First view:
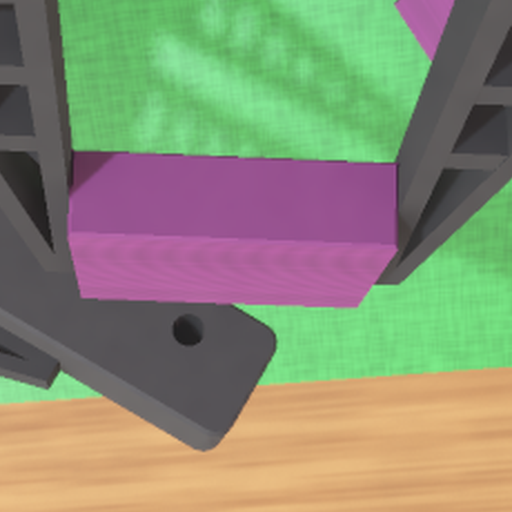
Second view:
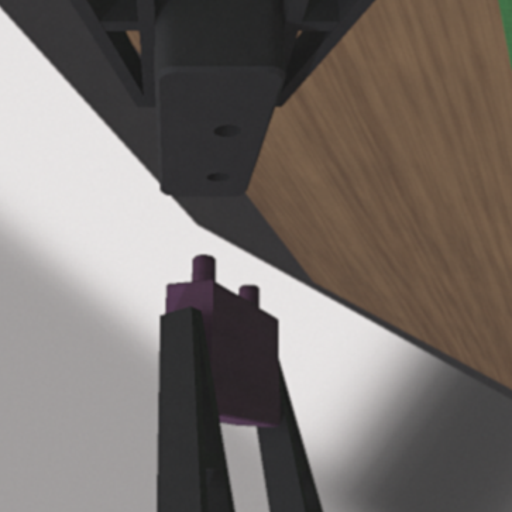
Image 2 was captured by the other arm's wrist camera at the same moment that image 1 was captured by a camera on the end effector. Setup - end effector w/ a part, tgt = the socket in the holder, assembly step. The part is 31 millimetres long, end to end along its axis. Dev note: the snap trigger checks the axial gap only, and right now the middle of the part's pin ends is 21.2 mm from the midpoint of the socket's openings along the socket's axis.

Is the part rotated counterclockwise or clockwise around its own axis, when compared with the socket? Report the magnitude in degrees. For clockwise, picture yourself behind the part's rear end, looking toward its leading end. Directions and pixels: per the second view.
Counterclockwise, 28 degrees
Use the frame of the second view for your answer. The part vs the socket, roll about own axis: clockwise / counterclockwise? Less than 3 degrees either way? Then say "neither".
Counterclockwise
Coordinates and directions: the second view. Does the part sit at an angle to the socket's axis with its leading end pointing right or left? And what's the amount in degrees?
Right, 2 degrees
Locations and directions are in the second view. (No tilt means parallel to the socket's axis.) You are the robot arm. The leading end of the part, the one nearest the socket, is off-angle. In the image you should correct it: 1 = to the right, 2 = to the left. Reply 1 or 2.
2
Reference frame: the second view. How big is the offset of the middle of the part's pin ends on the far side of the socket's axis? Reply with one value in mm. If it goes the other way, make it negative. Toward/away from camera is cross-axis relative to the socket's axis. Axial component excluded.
13
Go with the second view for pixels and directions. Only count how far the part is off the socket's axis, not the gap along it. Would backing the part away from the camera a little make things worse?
Yes
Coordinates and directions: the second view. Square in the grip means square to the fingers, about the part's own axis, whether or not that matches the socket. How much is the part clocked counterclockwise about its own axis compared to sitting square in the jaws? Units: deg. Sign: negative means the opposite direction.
0
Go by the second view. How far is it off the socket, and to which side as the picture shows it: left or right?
1 mm to the right
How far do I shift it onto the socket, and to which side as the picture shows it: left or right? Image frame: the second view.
1 mm to the left
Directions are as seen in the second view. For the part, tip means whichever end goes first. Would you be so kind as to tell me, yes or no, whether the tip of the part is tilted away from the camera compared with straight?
Yes
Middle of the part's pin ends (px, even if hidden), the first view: [217, 282]
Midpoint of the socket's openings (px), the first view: [122, 291]
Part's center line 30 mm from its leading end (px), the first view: [234, 201]
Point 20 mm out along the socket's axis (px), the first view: [129, 248]
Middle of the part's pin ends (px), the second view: [228, 272]
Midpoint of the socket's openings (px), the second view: [222, 156]
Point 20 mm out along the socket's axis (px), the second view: [224, 252]
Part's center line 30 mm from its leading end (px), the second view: [225, 415]
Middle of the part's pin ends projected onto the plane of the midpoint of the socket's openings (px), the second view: [226, 178]
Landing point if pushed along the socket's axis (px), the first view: [200, 323]
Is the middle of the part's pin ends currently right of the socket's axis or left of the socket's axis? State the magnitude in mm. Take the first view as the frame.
Right, 13 mm
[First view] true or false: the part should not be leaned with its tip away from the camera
true
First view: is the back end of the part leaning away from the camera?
no
